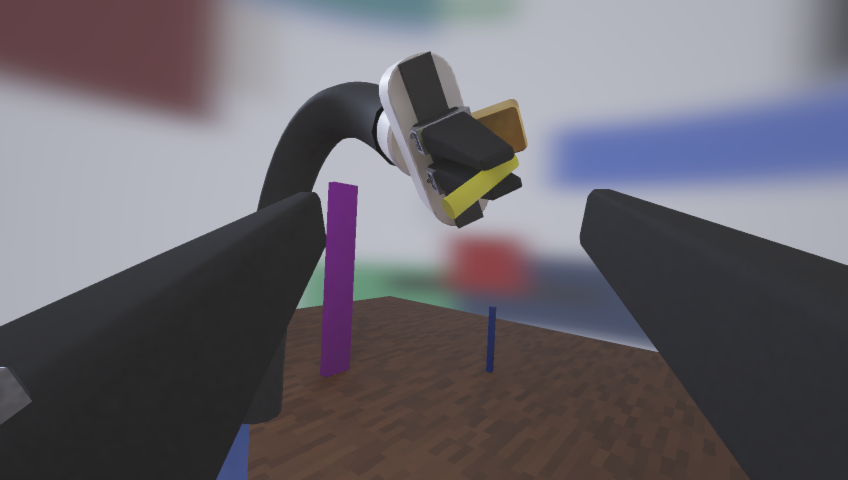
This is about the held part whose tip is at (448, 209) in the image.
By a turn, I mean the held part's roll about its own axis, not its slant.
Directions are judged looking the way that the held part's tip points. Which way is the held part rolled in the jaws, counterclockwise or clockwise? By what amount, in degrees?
clockwise, 15 degrees
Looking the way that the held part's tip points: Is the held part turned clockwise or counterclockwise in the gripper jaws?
clockwise
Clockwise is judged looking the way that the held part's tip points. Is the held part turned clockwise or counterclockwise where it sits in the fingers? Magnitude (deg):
clockwise, 15 degrees
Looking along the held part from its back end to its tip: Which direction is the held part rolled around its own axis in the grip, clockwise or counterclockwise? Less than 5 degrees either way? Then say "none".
clockwise
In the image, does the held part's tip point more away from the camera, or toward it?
toward
